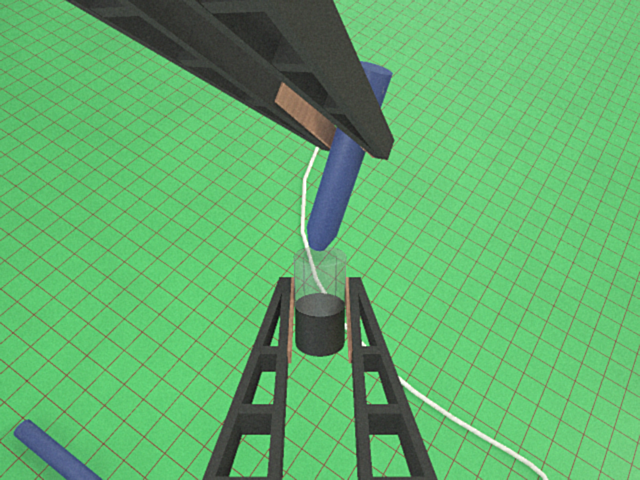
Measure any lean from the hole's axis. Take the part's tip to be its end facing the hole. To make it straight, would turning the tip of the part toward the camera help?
Yes
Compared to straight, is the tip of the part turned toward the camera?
No
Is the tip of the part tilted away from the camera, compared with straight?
Yes
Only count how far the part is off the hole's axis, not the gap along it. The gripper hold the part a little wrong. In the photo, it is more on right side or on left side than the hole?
Left side
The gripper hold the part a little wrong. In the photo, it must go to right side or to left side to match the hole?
Right side
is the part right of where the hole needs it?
no
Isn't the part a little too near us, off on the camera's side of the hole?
Yes
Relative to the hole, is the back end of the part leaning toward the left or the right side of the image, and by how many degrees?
Toward the right side, 16 degrees
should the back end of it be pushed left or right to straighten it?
left
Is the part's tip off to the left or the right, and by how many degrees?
The left, 16°
